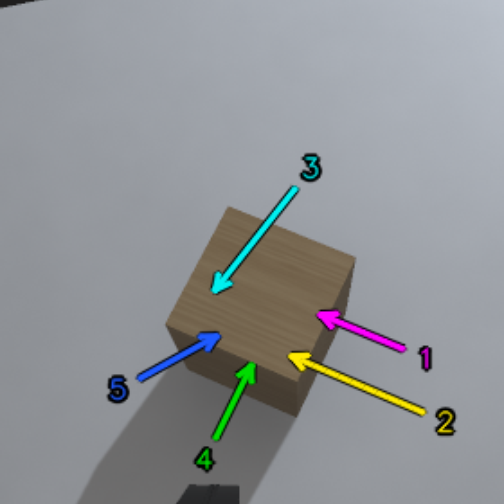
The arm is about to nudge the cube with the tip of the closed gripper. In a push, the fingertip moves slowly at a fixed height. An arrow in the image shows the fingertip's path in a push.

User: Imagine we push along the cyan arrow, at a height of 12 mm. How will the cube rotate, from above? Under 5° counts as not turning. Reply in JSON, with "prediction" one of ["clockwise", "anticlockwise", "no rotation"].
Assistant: {"prediction": "anticlockwise"}
